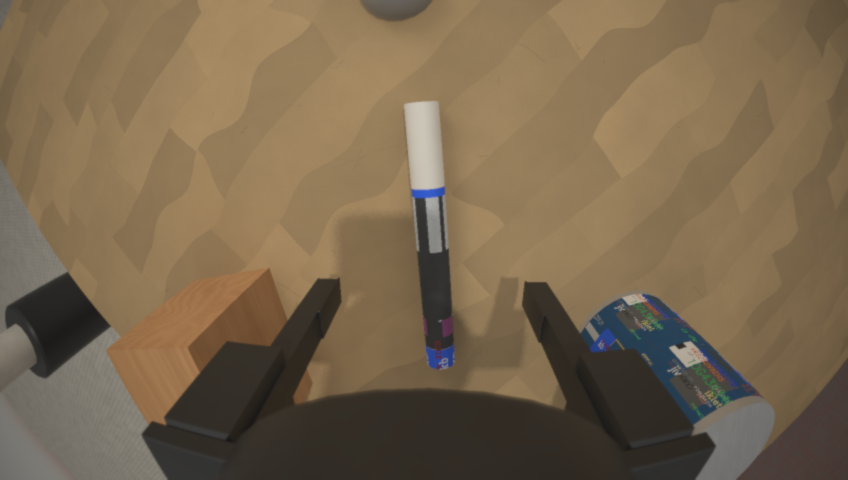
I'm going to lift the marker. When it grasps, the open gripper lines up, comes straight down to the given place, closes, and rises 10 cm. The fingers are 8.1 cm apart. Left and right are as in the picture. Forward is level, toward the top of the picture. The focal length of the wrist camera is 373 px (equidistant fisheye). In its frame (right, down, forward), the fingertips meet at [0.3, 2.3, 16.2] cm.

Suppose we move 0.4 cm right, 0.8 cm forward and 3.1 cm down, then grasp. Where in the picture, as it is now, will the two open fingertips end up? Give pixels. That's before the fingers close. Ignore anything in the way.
[360, 249] and [518, 252]

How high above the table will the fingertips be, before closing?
0.6 cm

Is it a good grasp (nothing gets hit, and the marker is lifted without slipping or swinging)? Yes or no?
Yes
